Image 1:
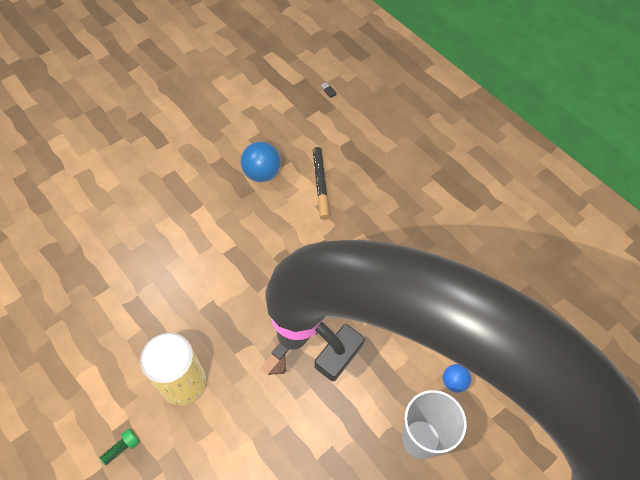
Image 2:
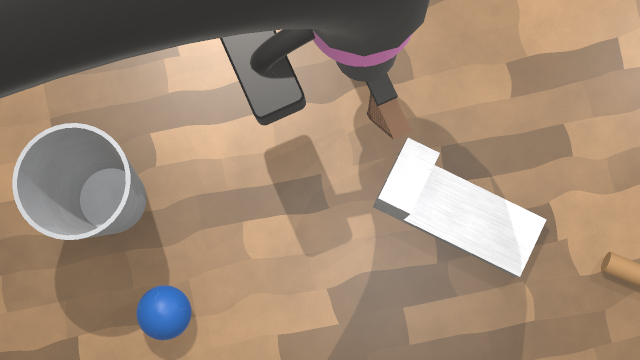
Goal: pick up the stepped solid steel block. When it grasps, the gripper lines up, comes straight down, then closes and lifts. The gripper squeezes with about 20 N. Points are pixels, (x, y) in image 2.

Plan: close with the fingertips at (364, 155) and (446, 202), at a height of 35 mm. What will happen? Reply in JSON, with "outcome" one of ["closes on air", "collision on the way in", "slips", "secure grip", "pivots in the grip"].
{"outcome": "secure grip"}
